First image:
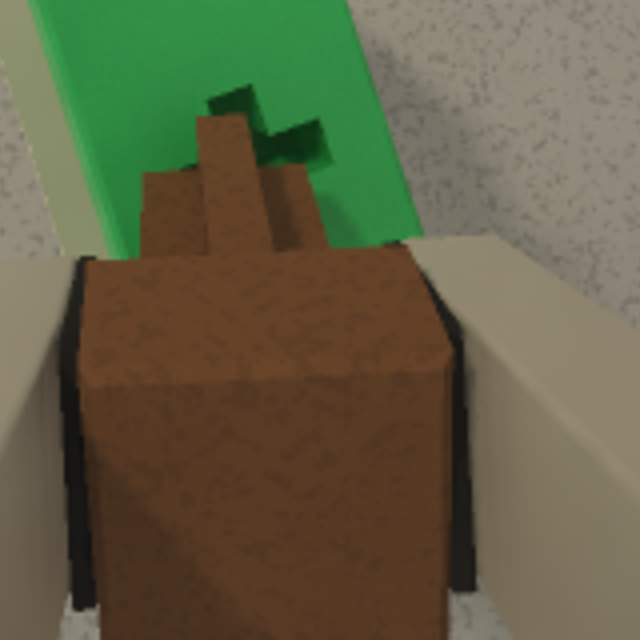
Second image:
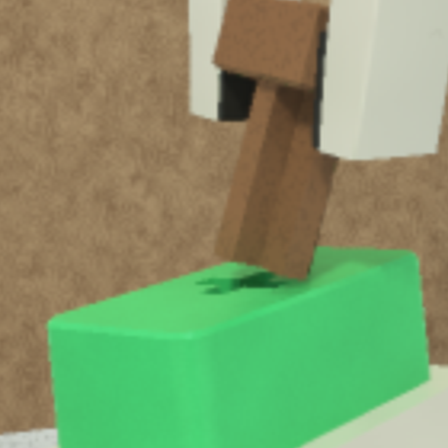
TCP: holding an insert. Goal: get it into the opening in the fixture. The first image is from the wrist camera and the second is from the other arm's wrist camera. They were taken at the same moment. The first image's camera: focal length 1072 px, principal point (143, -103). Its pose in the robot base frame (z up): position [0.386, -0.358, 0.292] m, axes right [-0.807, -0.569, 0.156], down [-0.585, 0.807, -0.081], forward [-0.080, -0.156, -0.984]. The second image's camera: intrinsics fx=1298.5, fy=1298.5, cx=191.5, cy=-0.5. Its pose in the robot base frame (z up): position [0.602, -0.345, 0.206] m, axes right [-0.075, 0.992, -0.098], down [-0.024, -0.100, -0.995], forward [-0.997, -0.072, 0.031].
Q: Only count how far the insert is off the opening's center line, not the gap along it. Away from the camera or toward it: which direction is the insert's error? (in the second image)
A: Toward the camera.
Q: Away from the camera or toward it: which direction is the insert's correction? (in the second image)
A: Away from the camera.
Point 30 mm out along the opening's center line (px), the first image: (332, 218)
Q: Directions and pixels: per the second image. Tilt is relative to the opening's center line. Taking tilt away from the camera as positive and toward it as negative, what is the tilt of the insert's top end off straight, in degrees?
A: +3°
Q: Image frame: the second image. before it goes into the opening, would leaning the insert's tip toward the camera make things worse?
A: yes
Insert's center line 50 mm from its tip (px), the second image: (325, 18)
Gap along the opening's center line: 3.7 mm
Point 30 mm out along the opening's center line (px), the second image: (227, 131)
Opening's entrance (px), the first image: (254, 168)
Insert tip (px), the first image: (223, 190)
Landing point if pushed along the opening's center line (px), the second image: (263, 283)
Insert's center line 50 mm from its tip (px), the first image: (270, 515)
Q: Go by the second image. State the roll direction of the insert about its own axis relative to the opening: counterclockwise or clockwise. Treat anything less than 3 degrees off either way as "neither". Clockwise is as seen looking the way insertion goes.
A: Clockwise
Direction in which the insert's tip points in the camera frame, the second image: [-0.25, 0.96, -0.06]
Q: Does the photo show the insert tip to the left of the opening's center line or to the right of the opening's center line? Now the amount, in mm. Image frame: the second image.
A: Right, 4.2 mm
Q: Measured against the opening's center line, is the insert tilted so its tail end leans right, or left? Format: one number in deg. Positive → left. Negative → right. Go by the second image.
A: -20
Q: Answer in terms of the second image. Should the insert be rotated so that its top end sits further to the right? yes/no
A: no
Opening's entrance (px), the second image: (242, 282)
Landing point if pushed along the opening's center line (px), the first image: (217, 184)
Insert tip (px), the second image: (261, 264)
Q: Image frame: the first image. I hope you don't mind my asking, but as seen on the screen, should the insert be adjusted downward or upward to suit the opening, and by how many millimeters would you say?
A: Upward, 1.9 mm
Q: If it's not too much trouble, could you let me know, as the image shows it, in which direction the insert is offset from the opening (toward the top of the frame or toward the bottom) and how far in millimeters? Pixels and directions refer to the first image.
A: Toward the bottom of the frame, 1.9 mm
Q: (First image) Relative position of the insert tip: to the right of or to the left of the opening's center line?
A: Left
